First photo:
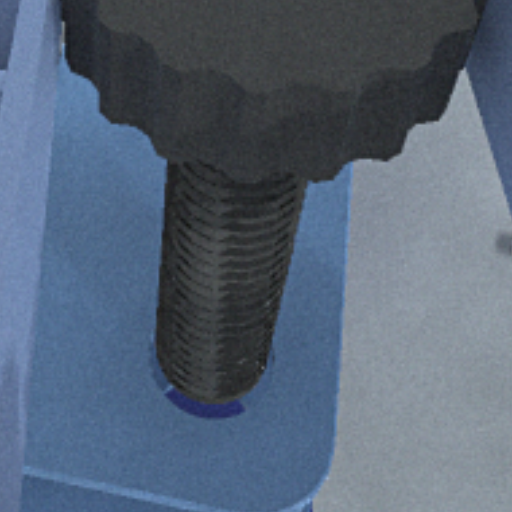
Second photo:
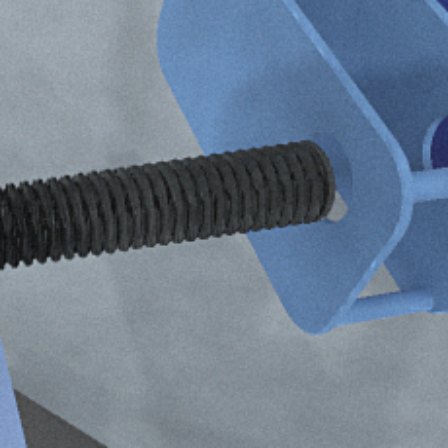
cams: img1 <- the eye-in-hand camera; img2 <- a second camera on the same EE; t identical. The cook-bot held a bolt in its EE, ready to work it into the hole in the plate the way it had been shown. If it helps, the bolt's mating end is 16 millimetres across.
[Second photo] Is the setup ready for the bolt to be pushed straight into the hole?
Yes. It's lined up and straight, so push it straight in.

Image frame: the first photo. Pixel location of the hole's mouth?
(211, 355)

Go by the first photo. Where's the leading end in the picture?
(211, 349)

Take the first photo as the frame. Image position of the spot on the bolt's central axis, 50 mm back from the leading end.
(242, 134)

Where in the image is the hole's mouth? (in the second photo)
(323, 177)

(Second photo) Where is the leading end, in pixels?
(312, 181)

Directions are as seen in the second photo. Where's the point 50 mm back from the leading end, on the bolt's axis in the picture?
(54, 219)

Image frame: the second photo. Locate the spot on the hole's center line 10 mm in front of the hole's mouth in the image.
(274, 185)

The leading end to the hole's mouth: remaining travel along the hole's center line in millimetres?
2 mm

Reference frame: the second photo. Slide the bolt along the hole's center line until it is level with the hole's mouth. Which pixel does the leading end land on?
(324, 179)

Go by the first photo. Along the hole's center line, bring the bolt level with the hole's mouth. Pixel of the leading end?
(210, 357)

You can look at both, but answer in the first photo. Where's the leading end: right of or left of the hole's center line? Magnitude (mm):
0 mm
